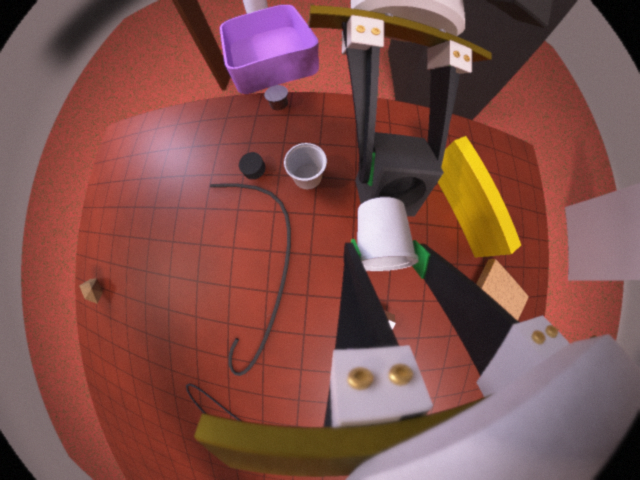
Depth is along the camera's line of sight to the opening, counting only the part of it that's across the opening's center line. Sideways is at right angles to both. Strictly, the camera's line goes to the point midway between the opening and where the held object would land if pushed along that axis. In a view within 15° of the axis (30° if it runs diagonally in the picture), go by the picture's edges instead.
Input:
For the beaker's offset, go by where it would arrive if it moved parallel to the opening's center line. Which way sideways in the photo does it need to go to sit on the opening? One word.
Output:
right
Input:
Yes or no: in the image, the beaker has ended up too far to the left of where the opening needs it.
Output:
Yes
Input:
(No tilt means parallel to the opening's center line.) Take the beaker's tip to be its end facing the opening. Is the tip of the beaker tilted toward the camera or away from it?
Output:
toward
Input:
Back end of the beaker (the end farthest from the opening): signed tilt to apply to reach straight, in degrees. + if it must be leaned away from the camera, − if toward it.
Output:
-7°
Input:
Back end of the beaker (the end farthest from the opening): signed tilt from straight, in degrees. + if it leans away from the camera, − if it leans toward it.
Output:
7°
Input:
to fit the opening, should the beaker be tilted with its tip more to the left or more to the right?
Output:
left
